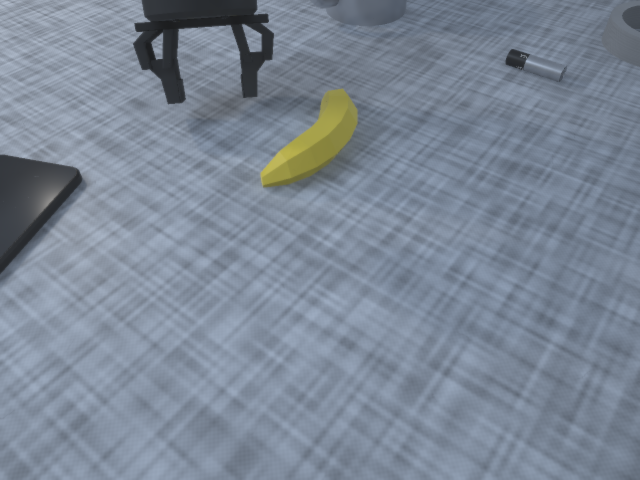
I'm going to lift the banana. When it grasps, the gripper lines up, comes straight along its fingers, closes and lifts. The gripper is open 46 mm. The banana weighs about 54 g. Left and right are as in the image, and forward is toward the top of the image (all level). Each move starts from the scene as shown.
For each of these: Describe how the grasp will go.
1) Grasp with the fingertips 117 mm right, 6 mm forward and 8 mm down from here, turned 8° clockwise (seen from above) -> A finger hits the banana on the way in.
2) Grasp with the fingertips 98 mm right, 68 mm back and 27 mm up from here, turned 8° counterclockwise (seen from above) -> The fingers miss it, and close on air.
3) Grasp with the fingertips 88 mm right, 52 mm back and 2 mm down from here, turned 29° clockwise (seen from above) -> It's held firmly, and lifts cleanly.
